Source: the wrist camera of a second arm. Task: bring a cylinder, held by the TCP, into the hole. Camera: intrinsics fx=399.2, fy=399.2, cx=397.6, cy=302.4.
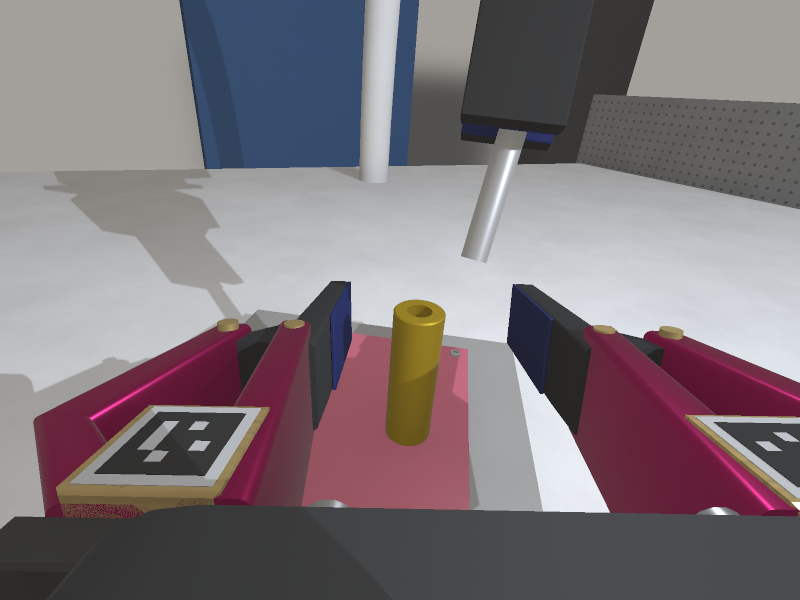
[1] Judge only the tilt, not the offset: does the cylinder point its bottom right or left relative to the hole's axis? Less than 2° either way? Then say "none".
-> Left
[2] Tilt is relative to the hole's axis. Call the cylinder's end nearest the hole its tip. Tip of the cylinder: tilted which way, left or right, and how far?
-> 9° to the left
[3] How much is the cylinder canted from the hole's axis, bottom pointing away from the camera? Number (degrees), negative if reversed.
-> -19
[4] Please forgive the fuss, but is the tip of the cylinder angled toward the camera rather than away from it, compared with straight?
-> Yes
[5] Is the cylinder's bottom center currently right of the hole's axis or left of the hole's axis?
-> Right
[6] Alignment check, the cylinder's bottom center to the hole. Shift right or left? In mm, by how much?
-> 12.1 mm left
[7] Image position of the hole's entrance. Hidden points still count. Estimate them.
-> [419, 311]
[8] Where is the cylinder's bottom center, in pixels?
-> [473, 259]
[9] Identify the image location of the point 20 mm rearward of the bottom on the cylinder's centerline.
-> [497, 180]
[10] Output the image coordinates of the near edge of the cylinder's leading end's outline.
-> [474, 260]
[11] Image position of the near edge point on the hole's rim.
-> [418, 317]
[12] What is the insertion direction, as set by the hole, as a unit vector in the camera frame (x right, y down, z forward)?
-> [-0.07, 0.88, 0.46]
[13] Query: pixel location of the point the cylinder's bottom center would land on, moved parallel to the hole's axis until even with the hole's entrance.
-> [464, 316]
